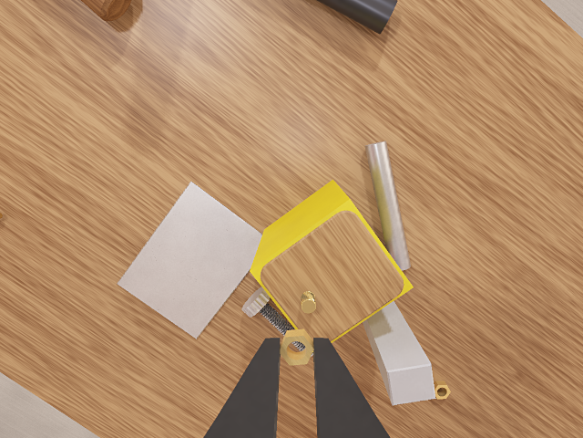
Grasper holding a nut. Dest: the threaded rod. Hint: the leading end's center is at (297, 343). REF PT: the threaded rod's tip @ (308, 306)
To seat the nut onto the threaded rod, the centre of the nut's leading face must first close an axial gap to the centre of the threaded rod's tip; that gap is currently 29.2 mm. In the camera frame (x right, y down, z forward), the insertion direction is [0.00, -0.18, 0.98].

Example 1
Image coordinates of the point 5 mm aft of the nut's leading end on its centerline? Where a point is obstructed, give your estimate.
(296, 350)
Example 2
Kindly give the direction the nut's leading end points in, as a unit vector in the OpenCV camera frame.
[0.05, -0.18, 0.98]
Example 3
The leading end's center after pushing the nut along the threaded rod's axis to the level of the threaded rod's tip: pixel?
(297, 308)
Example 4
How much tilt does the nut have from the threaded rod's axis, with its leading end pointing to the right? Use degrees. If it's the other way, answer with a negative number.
3
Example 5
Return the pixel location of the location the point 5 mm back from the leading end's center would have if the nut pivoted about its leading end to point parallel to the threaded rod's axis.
(297, 350)
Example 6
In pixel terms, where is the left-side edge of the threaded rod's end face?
(301, 306)
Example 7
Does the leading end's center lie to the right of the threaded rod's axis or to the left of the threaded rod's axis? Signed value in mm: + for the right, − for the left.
-4.5
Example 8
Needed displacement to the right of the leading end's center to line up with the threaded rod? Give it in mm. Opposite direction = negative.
4.5
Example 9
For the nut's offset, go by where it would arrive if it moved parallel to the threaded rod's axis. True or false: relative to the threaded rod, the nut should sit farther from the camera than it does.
False
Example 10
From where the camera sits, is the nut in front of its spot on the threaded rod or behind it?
behind
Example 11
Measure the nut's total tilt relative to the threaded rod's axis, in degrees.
3 degrees
